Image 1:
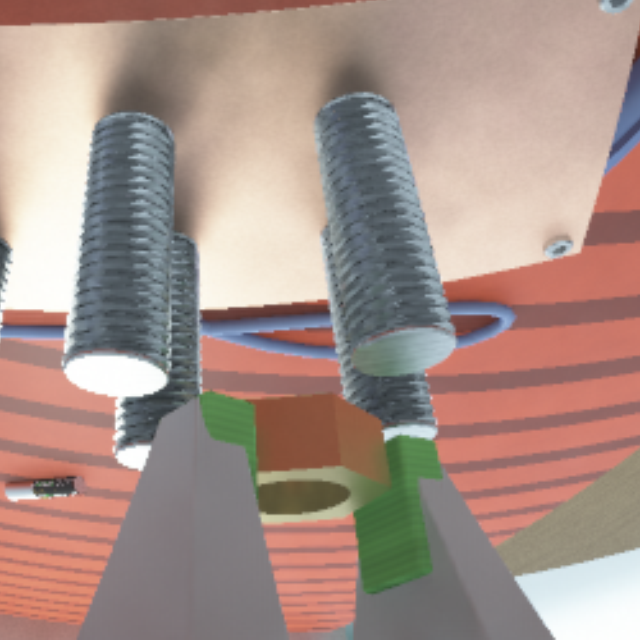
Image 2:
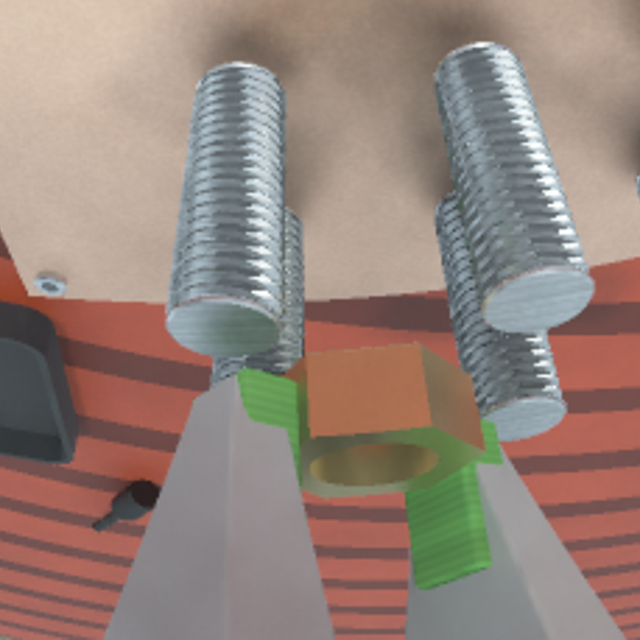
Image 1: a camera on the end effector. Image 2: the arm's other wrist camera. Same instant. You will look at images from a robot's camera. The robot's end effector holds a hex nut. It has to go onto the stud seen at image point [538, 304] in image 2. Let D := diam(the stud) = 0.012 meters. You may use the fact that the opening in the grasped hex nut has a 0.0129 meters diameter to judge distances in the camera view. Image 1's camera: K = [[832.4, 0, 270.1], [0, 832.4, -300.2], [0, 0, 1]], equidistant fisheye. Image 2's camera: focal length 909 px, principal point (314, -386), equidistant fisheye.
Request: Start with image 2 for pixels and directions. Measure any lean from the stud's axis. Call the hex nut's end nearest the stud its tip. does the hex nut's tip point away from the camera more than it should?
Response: no
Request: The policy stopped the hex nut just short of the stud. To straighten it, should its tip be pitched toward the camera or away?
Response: Its tip should be pitched away from the camera.
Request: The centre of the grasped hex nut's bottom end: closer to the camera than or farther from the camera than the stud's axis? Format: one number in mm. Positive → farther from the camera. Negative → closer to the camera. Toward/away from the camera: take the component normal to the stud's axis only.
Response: 10.2
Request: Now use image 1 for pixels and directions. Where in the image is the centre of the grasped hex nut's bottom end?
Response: (288, 427)
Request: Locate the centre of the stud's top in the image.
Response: (158, 459)
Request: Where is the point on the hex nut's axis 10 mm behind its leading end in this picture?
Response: (293, 496)
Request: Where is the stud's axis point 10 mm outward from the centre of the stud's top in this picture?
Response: (157, 523)
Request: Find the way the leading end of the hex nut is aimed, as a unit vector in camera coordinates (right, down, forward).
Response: [-0.04, -0.25, 0.97]
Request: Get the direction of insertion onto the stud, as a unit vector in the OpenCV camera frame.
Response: [-0.07, -0.30, 0.95]
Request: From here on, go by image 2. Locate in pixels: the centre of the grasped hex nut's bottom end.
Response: (366, 386)
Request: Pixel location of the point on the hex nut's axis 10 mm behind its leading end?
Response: (374, 464)
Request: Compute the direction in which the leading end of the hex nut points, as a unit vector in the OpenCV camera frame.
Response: [-0.04, -0.25, 0.97]
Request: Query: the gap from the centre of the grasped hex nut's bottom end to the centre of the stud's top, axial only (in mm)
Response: 0.7 mm
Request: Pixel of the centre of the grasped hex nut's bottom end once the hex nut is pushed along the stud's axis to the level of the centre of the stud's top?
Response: (365, 380)
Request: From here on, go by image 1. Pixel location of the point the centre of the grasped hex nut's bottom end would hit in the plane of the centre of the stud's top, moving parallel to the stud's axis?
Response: (287, 422)
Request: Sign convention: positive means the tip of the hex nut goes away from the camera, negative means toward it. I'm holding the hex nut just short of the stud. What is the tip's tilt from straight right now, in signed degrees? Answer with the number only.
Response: 3
